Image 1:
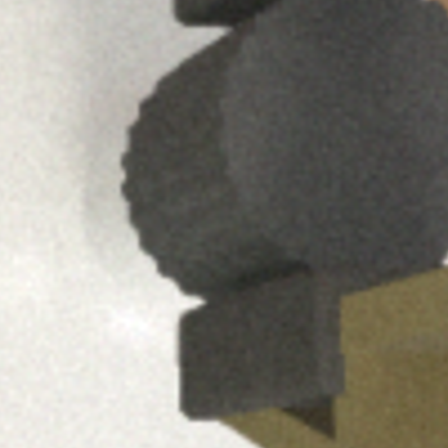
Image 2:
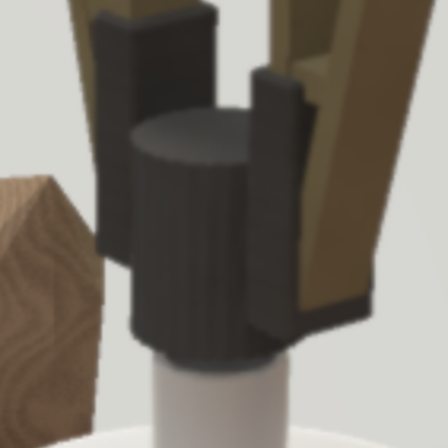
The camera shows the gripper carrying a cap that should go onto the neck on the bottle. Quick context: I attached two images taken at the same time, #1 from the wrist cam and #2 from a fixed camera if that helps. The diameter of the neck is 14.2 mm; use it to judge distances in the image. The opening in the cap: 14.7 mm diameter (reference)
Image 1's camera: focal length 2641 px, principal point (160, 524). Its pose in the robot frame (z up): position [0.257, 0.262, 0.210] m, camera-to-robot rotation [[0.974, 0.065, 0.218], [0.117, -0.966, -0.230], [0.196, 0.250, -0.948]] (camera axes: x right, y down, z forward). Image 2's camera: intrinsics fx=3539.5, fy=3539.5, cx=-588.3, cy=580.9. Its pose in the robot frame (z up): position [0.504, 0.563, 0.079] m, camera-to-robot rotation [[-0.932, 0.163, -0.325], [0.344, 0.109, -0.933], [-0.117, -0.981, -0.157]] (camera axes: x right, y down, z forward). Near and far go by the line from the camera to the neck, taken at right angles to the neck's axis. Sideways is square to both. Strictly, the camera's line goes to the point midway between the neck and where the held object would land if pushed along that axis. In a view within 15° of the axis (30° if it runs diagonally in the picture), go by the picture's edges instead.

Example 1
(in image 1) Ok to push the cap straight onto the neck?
Yes. It's lined up and straight, so slide it straight on.
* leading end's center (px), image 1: (252, 180)
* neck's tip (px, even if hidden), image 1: (237, 184)
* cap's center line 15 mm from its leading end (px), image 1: (329, 145)
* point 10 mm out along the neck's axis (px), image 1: (286, 162)
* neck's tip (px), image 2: (220, 352)
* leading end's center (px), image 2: (219, 328)
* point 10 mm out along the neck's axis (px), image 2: (222, 263)
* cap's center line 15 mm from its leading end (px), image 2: (221, 192)
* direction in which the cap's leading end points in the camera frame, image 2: [0.08, 0.90, 0.43]
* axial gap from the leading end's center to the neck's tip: 2.7 mm
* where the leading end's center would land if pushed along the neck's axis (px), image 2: (218, 352)
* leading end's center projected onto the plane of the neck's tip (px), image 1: (239, 186)
